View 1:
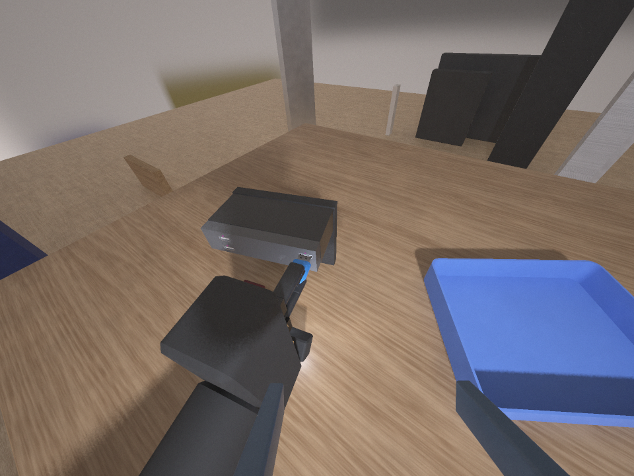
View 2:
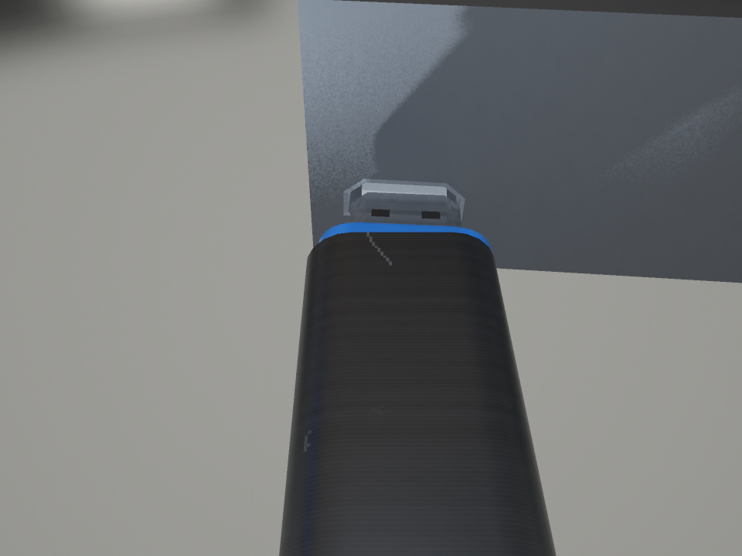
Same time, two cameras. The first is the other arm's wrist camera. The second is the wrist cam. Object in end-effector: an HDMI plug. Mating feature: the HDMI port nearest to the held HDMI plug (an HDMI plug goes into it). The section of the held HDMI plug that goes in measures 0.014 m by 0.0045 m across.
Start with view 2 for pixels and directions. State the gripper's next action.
It's lined up and straight, so guide it straight in.

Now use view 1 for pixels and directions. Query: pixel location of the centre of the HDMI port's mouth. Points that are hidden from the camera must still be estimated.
(305, 256)

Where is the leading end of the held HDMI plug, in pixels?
(305, 256)

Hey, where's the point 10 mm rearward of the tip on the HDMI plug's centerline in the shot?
(302, 263)

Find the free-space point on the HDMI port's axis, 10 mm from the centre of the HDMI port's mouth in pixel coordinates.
(302, 262)

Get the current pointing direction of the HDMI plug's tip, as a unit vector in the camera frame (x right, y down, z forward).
[0.30, -0.69, 0.66]

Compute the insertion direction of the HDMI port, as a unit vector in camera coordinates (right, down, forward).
[0.30, -0.69, 0.66]

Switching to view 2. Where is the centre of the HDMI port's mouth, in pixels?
(403, 200)

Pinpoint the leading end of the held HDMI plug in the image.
(405, 206)

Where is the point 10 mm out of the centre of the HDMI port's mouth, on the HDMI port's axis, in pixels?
(401, 253)

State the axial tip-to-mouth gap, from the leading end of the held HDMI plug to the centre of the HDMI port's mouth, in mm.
1

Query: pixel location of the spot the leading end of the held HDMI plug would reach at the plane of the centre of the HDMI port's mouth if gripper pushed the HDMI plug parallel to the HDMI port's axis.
(405, 200)

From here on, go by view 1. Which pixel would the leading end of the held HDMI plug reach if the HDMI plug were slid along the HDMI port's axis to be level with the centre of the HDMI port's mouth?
(305, 256)

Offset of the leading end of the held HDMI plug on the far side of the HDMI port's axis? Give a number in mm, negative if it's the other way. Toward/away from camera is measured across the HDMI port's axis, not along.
0
